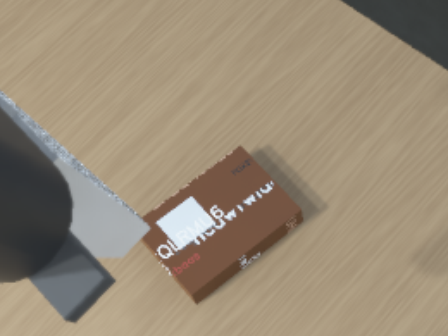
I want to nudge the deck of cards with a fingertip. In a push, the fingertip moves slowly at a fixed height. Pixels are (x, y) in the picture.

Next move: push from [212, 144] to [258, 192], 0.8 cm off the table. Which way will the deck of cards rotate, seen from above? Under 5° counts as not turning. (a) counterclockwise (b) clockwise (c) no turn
b
